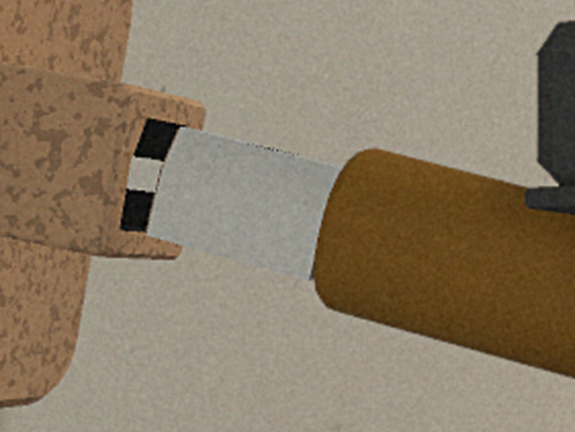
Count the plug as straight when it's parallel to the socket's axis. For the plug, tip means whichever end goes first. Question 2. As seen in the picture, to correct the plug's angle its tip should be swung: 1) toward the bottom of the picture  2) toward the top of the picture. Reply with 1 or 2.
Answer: 1
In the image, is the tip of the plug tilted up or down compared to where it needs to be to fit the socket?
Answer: up
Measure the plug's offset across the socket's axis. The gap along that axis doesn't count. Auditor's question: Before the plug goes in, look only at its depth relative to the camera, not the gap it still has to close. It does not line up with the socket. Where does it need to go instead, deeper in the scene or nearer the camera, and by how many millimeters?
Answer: Deeper in the scene, 3.8 mm
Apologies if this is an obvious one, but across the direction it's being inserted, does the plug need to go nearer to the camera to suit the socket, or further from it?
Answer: further
